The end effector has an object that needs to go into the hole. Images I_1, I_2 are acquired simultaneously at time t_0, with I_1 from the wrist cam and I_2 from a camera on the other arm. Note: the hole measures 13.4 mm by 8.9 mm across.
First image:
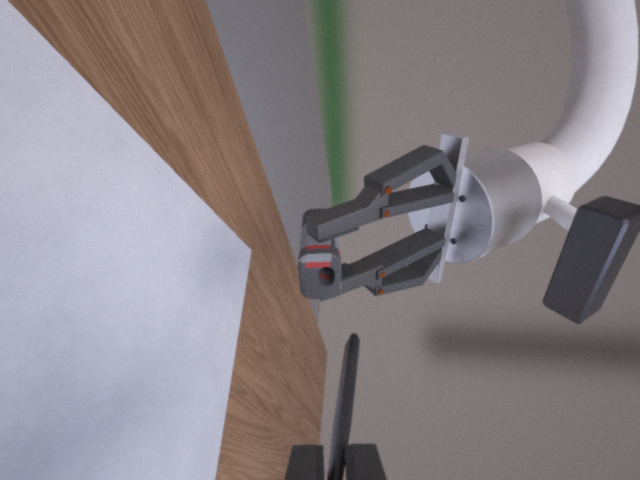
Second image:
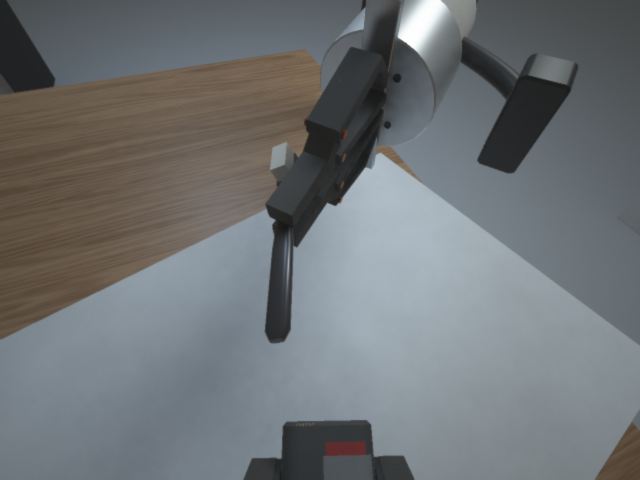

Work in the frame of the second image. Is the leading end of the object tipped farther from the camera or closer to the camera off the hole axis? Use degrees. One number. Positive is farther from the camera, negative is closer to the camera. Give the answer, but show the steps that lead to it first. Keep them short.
Leading end at (277, 341)
50 mm back along its center line: (283, 238)
If it were straight, that would be at (282, 226)
The difference has a component of 10.6 px farther from the camera
At about 1.12 px/mm, that's 10.6 / 1.12 = 9.5 mm
Its rear end leans asin(9.5 / 50) = 11° that way, so its leading end points closer to the camera
Answer: -11
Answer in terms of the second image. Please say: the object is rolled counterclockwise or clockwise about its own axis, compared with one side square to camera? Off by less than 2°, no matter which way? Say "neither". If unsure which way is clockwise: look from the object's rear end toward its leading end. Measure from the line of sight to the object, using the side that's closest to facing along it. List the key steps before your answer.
Across its leading end, its midline runs from (269, 342) to (284, 339)
Square to the camera, that would run from (268, 340) to (285, 341)
So it's rolled about 30° clockwise
Answer: Clockwise
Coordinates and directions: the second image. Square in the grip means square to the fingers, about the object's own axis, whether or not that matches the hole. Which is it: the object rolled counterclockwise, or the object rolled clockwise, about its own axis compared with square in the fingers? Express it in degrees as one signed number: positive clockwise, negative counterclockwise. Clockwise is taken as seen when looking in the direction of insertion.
22
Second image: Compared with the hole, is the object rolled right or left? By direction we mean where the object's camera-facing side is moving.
Left
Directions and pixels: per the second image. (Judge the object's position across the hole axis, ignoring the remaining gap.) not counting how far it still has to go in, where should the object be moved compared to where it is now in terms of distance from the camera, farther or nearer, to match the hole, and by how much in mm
farther, 11.3 mm
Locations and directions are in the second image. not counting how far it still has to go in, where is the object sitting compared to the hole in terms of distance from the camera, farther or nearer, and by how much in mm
nearer, 11.3 mm
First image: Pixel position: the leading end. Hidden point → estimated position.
(353, 337)
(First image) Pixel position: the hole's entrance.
(326, 276)
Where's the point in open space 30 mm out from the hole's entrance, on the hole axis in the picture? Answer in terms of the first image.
(327, 316)
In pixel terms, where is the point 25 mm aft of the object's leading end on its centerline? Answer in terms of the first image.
(347, 380)
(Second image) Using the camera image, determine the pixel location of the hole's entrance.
(331, 420)
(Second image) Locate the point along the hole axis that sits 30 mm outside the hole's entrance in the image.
(328, 336)
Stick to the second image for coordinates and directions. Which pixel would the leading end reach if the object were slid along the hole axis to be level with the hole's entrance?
(273, 421)
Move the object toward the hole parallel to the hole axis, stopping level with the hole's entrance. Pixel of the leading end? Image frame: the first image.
(349, 302)
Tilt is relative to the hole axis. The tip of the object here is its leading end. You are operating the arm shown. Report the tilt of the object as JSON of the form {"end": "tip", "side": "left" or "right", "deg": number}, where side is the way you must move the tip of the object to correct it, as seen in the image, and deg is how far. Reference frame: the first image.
{"end": "tip", "side": "left", "deg": 11}
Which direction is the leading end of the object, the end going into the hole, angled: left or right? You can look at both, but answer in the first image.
right
